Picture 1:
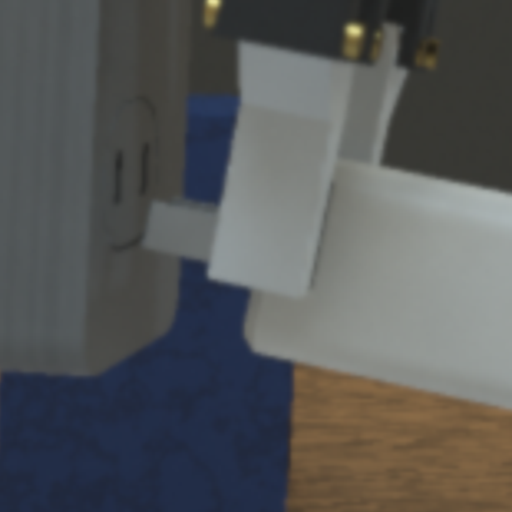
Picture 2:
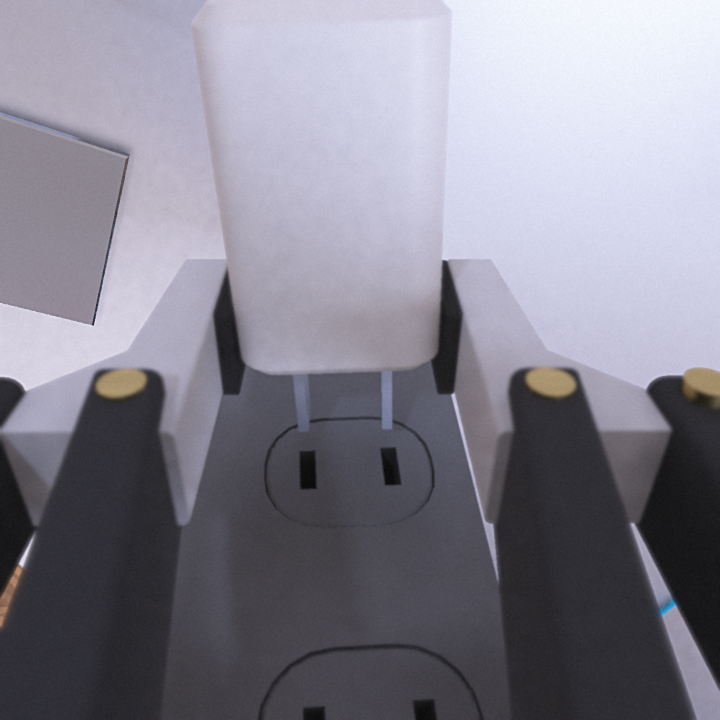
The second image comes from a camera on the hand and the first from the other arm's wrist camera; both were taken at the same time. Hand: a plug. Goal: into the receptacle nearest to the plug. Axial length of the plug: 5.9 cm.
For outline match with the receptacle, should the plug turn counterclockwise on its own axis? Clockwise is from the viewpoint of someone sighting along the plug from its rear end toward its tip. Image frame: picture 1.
yes

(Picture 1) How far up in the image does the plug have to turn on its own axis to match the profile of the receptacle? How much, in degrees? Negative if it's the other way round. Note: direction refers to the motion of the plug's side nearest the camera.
-3

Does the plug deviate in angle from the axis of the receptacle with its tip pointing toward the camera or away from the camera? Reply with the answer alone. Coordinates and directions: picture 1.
toward

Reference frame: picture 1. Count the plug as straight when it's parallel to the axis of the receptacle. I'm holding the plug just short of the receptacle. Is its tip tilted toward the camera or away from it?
Toward the camera.

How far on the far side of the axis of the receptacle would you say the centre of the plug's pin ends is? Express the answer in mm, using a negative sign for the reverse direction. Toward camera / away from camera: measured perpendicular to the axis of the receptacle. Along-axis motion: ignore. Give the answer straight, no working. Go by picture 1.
+1.0

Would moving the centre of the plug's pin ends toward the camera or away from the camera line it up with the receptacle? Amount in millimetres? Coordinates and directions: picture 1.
toward, 1.0 mm
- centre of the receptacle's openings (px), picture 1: (131, 173)
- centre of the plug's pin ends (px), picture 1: (156, 220)
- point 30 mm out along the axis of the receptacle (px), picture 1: (340, 184)
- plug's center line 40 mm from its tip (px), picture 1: (433, 281)
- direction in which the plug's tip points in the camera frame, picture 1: [-0.98, -0.20, 0.08]
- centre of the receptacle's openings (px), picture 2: (349, 467)
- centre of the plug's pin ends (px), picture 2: (345, 419)
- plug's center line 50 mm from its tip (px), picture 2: (327, 79)
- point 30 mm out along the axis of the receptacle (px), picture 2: (352, 315)
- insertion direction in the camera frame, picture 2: [-0.01, 0.74, 0.68]
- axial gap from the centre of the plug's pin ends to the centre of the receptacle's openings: 3.9 mm
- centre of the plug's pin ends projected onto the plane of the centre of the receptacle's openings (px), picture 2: (345, 435)
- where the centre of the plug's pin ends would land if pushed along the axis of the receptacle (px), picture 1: (130, 219)

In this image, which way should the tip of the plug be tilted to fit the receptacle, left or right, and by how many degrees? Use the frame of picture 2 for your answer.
Left, 3 degrees

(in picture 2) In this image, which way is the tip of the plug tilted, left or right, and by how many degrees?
Right, 3 degrees

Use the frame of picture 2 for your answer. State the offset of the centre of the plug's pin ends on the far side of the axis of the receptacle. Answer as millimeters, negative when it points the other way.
+6.4
